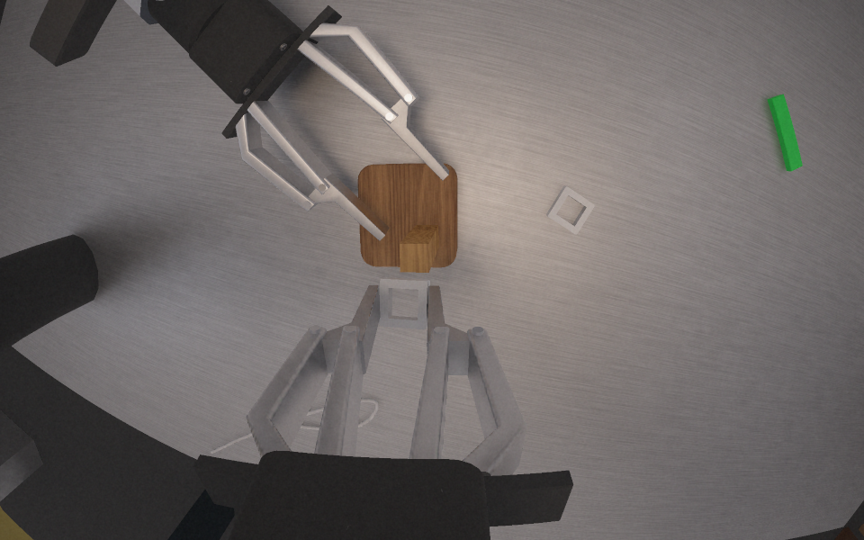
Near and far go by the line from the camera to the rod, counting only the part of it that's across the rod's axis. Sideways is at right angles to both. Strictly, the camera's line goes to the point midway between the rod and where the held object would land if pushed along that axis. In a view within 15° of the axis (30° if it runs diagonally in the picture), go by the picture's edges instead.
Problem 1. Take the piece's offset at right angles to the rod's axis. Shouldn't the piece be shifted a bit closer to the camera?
Yes

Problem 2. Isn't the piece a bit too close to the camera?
No

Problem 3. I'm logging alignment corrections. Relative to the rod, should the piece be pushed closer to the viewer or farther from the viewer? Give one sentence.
It should be pushed closer to the viewer.

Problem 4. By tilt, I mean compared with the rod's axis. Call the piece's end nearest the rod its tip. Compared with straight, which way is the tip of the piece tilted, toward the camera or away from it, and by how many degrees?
Away from the camera, 6°

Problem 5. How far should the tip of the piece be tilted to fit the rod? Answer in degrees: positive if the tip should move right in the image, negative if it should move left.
-10°

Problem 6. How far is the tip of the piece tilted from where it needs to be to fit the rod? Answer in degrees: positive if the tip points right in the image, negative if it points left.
+10°
